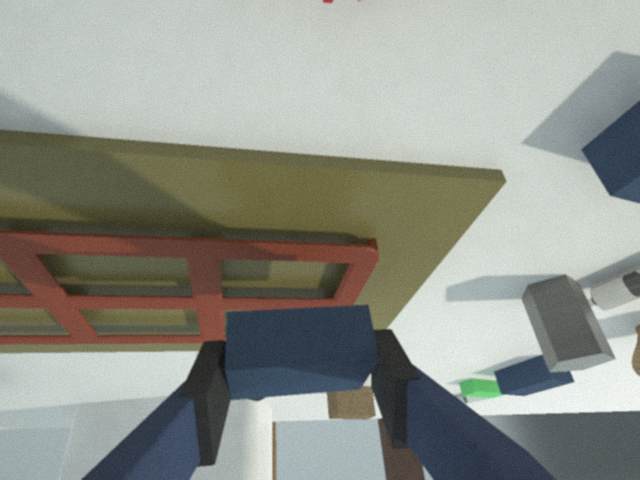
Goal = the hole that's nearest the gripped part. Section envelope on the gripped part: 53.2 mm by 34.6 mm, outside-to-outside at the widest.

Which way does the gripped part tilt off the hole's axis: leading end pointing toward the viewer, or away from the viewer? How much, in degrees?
away, 2.5°
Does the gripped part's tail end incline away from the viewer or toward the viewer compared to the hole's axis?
toward
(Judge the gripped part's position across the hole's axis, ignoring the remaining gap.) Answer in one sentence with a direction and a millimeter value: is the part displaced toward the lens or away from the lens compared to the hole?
It is displaced 6.7 mm toward the lens.
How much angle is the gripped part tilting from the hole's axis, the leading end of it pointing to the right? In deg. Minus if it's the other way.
-2.4
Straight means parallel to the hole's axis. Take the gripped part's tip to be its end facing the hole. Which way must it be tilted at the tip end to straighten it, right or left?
right
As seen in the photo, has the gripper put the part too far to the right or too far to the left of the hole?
It has put it too far to the right.
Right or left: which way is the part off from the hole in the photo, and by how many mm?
Right, 5.3 mm
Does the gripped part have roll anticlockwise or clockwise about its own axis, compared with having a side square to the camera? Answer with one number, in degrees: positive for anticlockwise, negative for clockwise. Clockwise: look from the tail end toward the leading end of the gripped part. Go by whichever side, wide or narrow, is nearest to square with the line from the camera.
-6.0
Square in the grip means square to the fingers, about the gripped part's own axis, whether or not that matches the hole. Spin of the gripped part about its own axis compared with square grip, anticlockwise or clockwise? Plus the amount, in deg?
clockwise, 5.5°
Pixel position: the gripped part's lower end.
(296, 327)
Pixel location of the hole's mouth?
(282, 283)
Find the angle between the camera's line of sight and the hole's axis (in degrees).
62.0°
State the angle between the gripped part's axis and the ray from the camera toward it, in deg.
65.8°
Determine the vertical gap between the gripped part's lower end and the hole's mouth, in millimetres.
24.0 mm
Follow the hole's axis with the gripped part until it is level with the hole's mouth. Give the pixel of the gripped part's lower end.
(294, 275)
